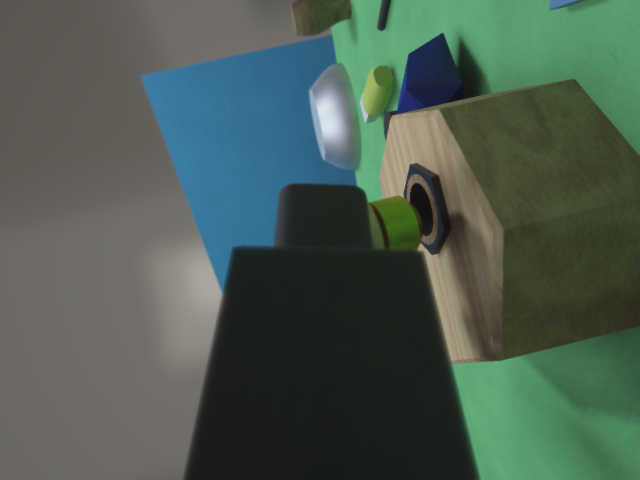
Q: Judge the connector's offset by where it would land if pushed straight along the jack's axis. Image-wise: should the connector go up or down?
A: Up
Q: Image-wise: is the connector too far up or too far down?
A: Too far down
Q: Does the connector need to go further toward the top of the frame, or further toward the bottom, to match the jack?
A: Further toward the top
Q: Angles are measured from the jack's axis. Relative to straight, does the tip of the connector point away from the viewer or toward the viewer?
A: away
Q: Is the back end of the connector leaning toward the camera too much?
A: Yes
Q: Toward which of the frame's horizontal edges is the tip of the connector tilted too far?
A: Toward the top edge
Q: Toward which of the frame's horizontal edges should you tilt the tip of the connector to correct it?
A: Toward the bottom edge
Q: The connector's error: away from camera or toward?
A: Toward the camera.
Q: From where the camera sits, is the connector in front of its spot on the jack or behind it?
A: in front
